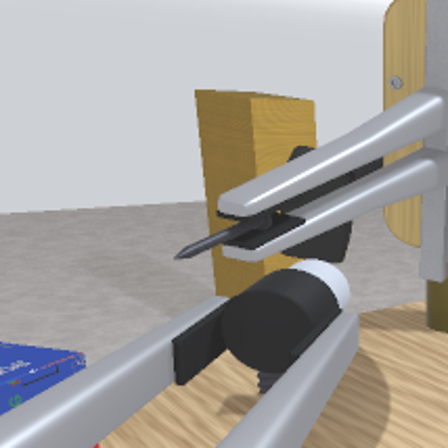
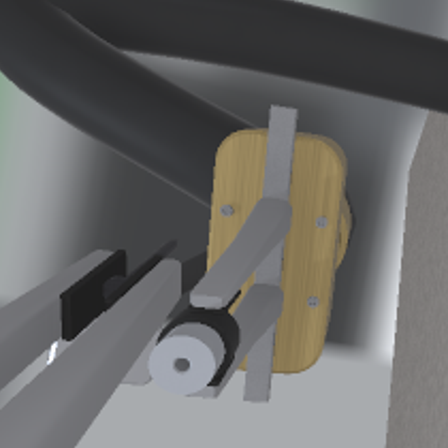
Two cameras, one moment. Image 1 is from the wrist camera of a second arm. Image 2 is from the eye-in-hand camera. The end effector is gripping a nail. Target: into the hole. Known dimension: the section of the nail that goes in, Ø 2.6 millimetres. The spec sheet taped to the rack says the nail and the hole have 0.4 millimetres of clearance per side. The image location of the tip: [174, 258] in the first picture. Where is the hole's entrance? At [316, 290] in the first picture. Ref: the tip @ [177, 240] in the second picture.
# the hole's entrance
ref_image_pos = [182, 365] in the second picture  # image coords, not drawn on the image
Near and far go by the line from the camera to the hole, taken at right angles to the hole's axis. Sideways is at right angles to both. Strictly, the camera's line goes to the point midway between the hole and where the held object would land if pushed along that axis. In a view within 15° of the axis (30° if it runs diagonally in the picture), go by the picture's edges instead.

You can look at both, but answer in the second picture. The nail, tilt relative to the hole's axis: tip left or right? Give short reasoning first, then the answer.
Tip at [177, 240]
10 mm back along its center line: [159, 256]
If it were straight, that would be at [164, 247]
The difference has a component of 6.1 px left
At about 5.22 px/mm, that's 6.1 / 5.22 = 1.2 mm
Its rear end leans asin(1.2 / 10) = 7° that way, so its tip points right
So: right
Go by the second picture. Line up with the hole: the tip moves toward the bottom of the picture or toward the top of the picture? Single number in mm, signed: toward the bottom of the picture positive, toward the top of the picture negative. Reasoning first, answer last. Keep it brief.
Tip at [177, 240], hole at [182, 365]
Gap along the axis ≈ 1.2 mm
Pushed straight in, it lands at [178, 239]
Its miss has a component of 126.3 px toward the top of the picture
Scale that way ≈ 4.32 px/mm
Offset = 126.3 / 4.32 = 29.2 mm
So: 29.2
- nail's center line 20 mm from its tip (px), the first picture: [236, 229]
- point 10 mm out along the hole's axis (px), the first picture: [332, 276]
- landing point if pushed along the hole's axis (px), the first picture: [171, 260]
